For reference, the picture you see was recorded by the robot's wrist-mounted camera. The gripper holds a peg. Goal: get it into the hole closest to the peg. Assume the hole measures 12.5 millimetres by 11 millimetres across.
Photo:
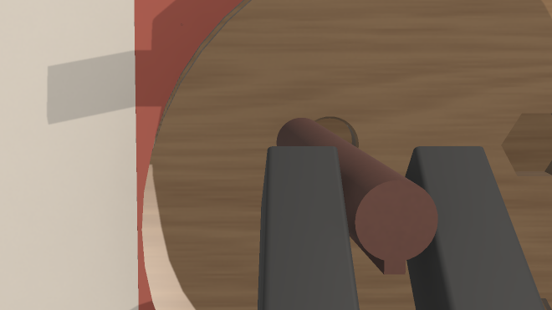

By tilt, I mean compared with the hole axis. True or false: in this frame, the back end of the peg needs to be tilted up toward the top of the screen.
False
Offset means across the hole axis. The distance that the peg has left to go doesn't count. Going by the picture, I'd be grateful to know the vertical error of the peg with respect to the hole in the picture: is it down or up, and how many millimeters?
Up, 1.7 mm
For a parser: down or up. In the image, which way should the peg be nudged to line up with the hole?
down
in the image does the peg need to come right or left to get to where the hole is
right
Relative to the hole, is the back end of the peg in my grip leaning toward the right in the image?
Yes
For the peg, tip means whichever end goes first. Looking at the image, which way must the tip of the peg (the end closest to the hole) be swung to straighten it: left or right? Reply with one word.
right
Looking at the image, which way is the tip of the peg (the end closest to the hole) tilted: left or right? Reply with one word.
left
